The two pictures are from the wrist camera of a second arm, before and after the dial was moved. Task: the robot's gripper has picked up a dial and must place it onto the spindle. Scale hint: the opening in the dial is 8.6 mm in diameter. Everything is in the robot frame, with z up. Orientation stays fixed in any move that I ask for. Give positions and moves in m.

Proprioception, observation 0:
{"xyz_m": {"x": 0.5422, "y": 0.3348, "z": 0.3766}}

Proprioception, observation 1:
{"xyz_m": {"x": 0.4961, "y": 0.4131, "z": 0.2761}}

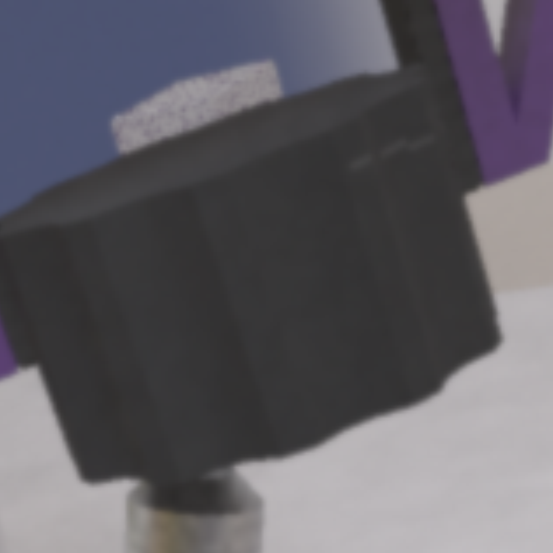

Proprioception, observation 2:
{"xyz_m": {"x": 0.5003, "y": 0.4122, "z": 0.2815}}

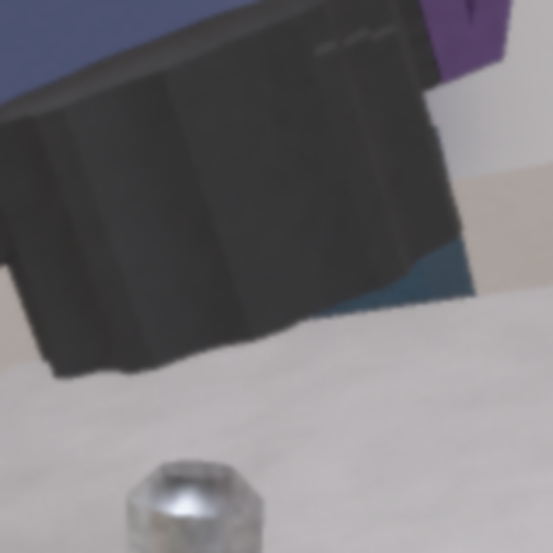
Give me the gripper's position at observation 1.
{"x": 0.4961, "y": 0.4131, "z": 0.2761}
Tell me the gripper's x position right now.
0.5003 m
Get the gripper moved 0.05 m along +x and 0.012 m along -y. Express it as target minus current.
{"x": 0.0500, "y": -0.0120, "z": 0.0000}
